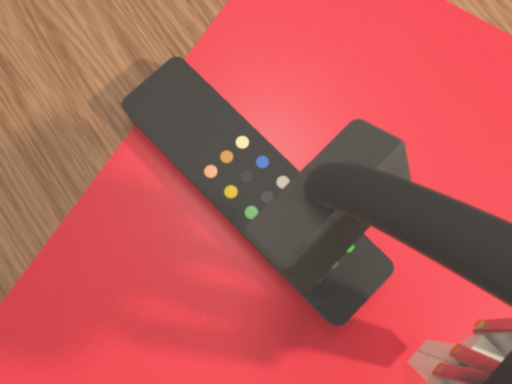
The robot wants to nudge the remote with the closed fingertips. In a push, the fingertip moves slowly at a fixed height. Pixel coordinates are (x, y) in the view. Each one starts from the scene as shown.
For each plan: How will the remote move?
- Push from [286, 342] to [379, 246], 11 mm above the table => It slides, and turns counterclockwise by about 30° (seen from above).
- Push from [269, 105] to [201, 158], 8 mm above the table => It slides, and turns counterclockwise by about 25° (seen from above).
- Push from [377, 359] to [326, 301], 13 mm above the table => It slides along with almost no turn.
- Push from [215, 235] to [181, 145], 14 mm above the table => It slides, and turns clockwise by about 10° (seen from above).
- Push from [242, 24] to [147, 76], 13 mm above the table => It slides, and turns counterclockwise by about 15° (seen from above).
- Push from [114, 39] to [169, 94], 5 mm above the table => It slides along with almost no turn.
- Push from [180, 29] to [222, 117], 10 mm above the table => It slides, and turns counterclockwise by about 10° (seen from above).
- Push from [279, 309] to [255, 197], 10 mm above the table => It slides, and turns counterclockwise by about 15° (seen from above).
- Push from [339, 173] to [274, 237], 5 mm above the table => It slides, and turns clockwise by about 25° (seen from above).
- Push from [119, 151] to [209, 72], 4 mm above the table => It slides, and turns clockwise by about 30° (seen from above).
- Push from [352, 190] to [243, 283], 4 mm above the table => It slides, and turns clockwise by about 40° (seen from above).
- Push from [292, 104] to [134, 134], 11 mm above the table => It slides, and turns counterclockwise by about 30° (seen from above).
